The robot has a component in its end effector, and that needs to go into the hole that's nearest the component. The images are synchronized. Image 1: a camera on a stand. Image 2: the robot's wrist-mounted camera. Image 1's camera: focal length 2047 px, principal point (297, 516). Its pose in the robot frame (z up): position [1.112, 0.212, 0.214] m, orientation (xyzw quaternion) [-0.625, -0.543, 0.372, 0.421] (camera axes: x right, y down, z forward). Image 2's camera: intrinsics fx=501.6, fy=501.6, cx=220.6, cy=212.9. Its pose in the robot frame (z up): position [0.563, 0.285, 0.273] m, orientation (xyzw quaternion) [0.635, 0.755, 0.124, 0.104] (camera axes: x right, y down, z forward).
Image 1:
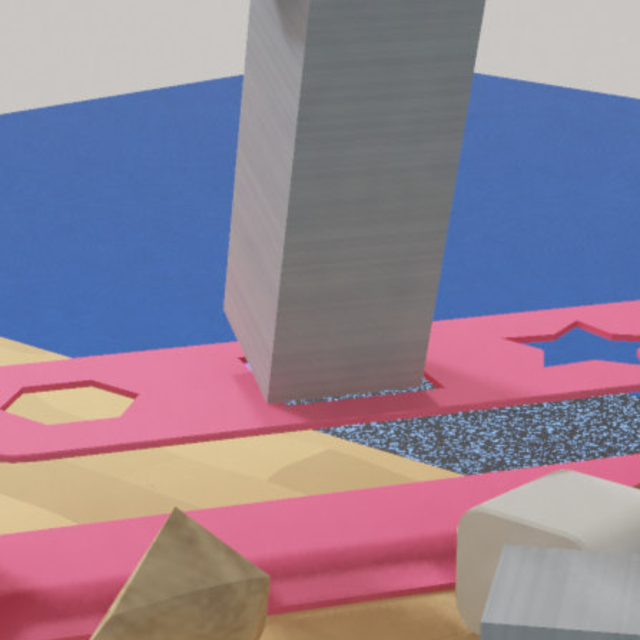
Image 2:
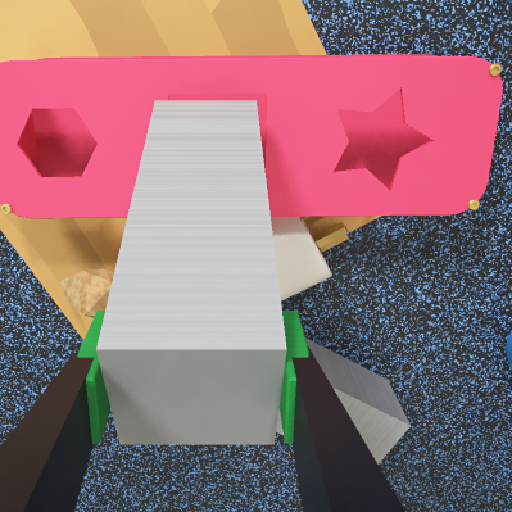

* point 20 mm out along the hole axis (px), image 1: (338, 298)
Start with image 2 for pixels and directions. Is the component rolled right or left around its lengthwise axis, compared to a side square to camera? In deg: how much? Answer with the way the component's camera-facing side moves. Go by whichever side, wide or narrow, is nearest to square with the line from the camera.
3° left
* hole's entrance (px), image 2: (217, 142)
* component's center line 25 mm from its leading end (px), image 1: (330, 267)
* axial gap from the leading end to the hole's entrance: 7.2 mm
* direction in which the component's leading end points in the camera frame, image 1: [-0.09, 0.76, 0.65]
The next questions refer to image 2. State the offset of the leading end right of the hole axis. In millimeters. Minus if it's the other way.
-4.9
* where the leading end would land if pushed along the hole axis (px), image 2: (207, 141)
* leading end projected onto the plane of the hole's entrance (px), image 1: (321, 373)
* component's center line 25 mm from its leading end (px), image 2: (205, 177)
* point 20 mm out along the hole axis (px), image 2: (217, 151)
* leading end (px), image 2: (206, 144)
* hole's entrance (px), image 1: (339, 372)
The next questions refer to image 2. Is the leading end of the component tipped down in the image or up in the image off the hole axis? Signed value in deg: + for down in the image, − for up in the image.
-20
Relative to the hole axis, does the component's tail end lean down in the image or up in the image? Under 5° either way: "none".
down
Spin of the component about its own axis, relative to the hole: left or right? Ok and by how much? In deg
0°
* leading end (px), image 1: (320, 347)
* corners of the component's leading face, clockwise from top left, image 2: (154, 100), (256, 100), (252, 184), (162, 184)
